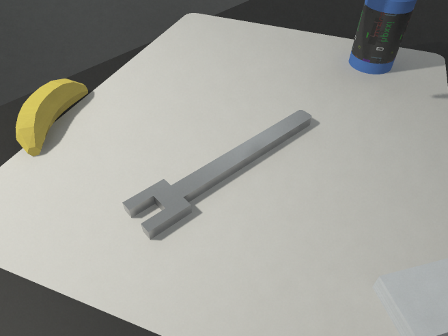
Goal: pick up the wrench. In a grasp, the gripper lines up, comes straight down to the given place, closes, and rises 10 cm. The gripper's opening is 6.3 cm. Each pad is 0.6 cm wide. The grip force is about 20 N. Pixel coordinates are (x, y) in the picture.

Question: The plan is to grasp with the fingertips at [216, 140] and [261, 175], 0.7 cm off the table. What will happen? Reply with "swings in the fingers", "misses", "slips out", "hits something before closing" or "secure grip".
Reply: secure grip
